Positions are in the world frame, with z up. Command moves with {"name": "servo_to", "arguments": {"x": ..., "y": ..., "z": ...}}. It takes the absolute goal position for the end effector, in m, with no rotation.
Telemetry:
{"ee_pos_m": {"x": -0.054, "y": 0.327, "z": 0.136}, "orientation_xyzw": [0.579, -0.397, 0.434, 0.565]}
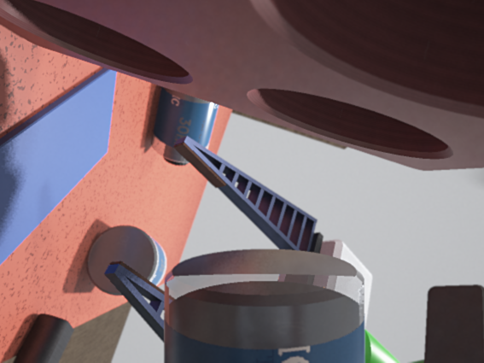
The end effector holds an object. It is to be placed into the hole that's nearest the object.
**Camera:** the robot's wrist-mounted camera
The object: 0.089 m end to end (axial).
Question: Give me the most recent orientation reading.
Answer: [0.579, -0.397, 0.434, 0.565]
